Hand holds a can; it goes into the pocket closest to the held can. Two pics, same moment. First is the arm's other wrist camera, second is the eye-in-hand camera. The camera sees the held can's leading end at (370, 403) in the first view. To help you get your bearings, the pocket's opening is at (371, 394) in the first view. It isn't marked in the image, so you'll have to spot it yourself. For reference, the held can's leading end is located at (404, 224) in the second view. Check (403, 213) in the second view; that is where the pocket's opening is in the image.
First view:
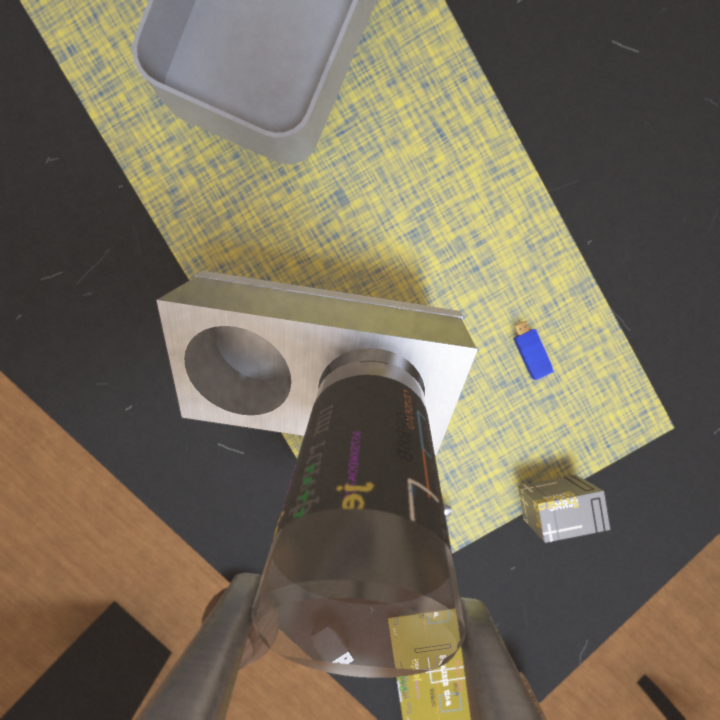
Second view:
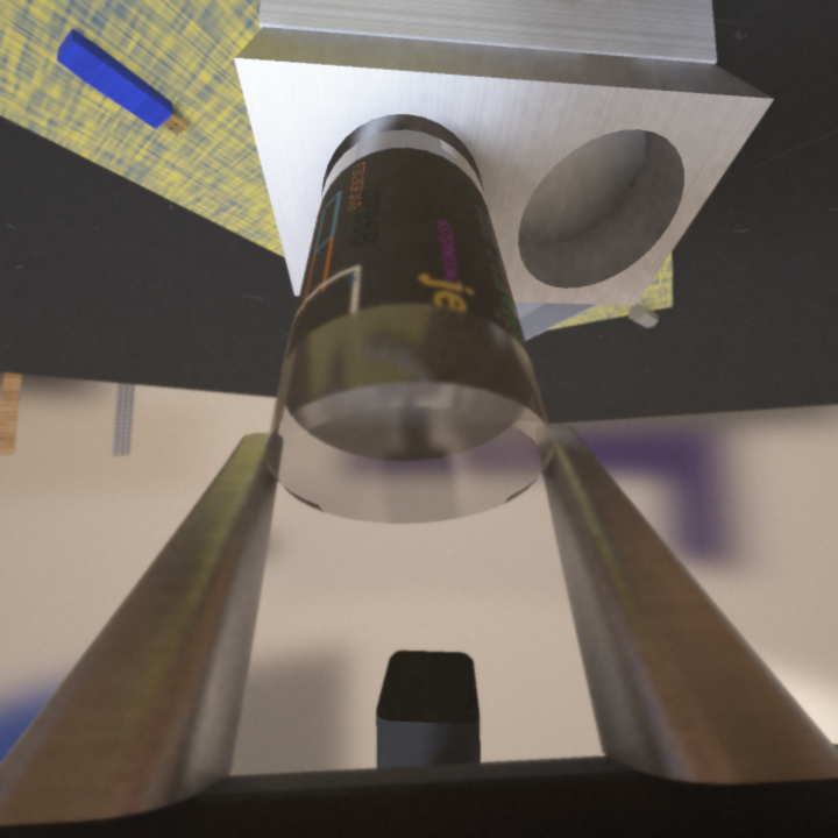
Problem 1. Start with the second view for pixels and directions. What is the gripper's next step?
It's lined up and straight, so guide it straight in.
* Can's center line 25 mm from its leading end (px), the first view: (367, 448)
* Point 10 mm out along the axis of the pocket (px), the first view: (370, 409)
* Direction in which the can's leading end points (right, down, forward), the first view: [0.07, -0.52, 0.85]
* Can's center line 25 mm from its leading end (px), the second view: (405, 278)
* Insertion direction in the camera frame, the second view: [-0.04, -0.83, 0.56]
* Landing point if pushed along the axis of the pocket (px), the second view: (403, 213)
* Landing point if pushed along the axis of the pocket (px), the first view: (371, 394)
